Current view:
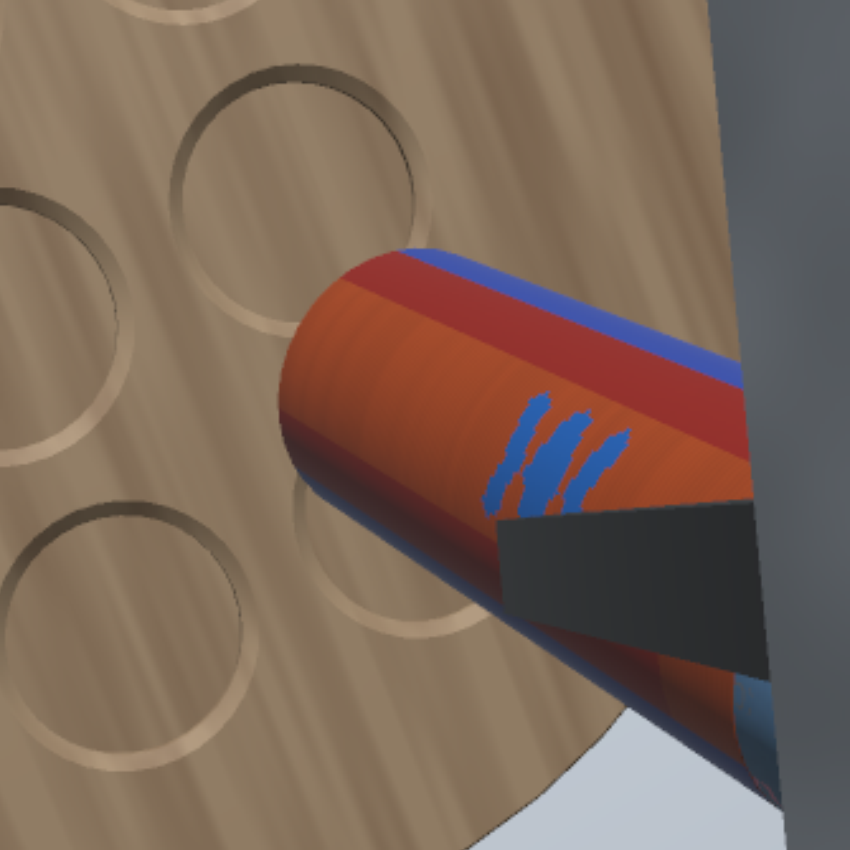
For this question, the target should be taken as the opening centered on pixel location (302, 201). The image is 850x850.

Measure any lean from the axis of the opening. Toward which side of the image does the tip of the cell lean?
Left
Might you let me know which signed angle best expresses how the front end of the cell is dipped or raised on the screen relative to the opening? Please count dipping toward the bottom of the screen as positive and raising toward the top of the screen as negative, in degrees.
-14°
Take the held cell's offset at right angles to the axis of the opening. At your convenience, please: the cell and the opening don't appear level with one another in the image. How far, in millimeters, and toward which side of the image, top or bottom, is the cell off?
Toward the bottom, 16 mm
